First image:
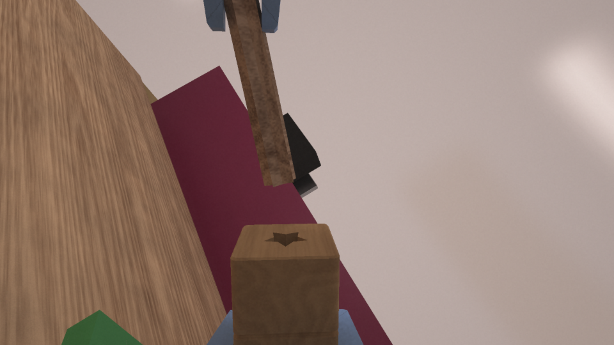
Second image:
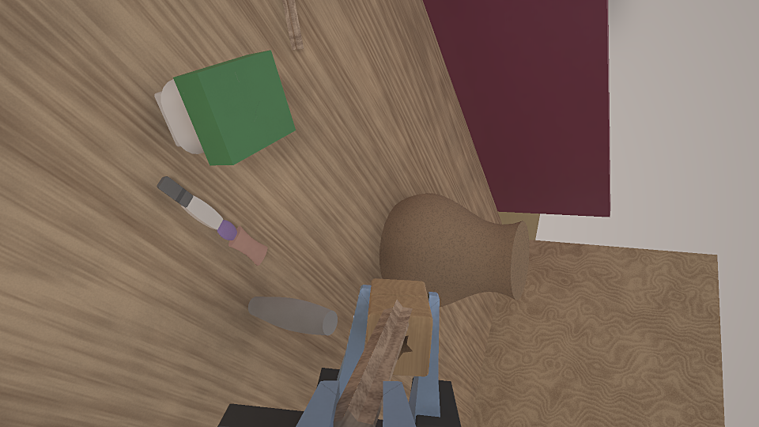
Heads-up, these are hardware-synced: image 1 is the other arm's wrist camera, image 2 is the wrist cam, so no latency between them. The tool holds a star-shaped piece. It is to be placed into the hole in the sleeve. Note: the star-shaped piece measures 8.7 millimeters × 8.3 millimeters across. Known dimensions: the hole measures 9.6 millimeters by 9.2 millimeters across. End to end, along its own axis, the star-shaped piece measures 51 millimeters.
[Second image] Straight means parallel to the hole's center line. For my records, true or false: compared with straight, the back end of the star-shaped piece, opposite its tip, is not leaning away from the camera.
True
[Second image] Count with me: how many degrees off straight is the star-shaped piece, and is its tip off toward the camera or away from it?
2 degrees, away from the camera.
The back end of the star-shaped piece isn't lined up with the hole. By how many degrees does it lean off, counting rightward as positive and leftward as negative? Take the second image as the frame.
-11°
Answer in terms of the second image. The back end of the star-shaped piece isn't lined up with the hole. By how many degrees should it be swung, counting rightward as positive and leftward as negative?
+11°
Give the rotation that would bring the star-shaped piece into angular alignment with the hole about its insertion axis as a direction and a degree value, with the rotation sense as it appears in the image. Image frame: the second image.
anticlockwise 25 deg
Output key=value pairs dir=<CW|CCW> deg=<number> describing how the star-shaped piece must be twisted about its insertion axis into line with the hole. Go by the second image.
dir=CCW deg=25
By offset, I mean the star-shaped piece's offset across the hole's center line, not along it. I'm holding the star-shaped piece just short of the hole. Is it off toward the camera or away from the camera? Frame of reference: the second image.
It's off toward the camera.
